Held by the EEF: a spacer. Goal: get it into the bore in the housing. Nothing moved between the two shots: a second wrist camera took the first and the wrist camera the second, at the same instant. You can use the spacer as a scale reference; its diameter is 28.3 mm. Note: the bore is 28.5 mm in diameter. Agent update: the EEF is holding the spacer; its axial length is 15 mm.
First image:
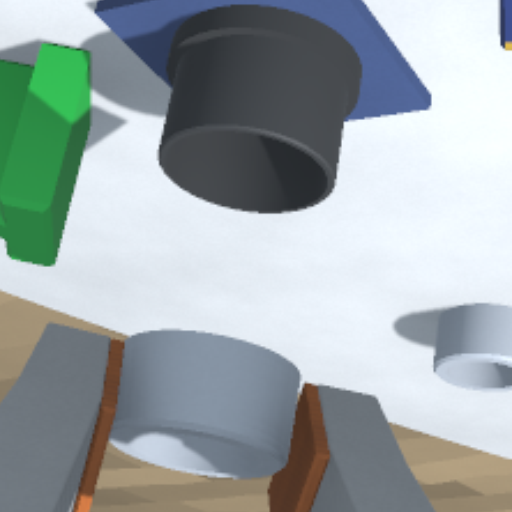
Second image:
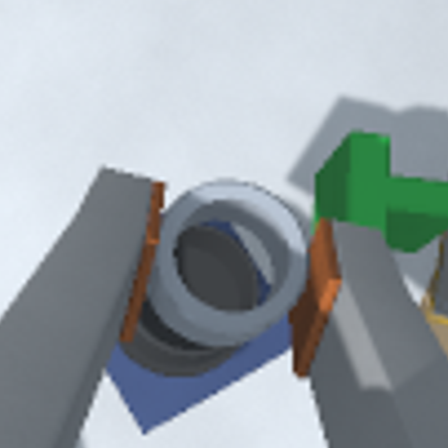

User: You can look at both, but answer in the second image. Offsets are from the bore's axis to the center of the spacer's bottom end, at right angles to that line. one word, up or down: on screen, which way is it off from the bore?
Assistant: down
